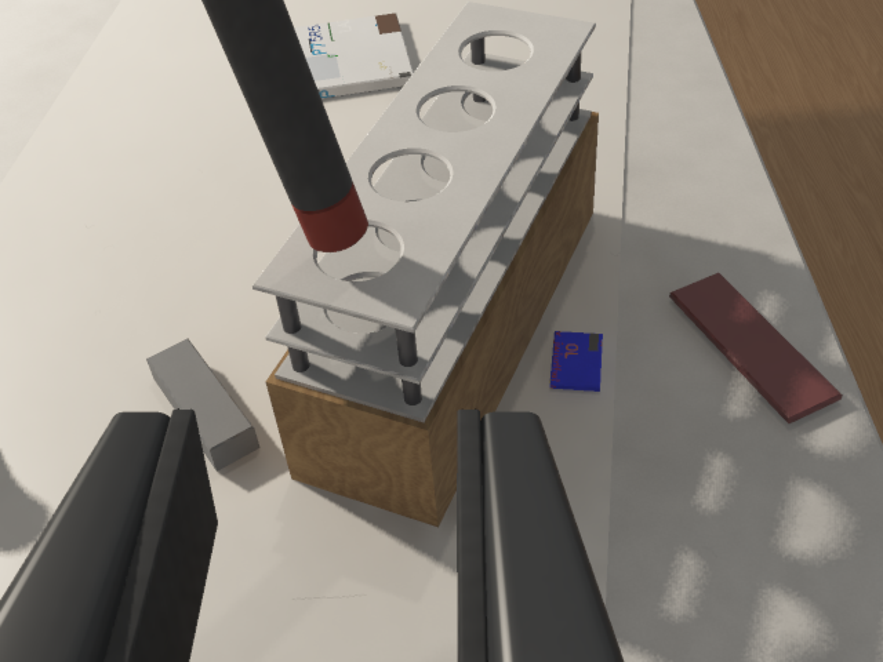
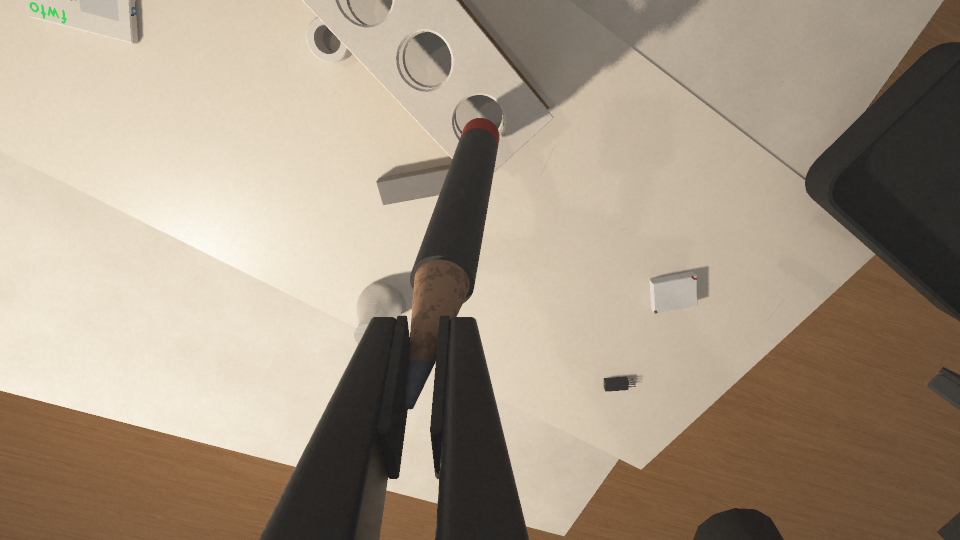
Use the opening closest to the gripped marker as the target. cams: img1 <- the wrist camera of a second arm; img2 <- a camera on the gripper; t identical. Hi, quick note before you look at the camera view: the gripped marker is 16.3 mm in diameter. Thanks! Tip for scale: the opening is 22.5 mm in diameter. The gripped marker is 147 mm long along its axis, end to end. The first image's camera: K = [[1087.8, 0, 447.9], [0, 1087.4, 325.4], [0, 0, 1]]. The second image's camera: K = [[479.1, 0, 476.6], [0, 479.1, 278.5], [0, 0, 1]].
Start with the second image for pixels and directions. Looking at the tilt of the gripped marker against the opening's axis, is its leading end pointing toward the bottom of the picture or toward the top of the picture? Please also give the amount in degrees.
up, 9 degrees

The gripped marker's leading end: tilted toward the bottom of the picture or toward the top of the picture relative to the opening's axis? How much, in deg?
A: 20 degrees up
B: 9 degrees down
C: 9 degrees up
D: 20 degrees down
C

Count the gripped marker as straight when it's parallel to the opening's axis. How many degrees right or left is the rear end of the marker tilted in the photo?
6° left.

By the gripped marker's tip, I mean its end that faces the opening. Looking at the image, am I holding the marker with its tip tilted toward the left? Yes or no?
No

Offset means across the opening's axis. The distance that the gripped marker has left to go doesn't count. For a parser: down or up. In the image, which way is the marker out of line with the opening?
down

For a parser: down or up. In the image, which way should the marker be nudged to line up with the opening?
up

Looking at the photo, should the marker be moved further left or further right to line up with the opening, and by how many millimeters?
Further left, 1 mm

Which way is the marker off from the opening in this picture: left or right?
right
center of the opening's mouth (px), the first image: (358, 249)
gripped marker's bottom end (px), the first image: (339, 233)
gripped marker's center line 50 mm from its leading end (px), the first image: (271, 68)
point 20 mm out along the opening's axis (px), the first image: (349, 190)
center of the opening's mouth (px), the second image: (479, 122)
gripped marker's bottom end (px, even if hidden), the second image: (480, 136)
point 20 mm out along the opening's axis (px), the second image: (479, 129)
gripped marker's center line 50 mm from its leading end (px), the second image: (467, 184)
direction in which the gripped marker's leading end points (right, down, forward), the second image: [0.10, -0.58, 0.81]
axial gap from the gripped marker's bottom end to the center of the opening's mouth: 8 mm
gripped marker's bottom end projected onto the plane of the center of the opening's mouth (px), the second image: (480, 132)
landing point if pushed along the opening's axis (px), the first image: (342, 257)
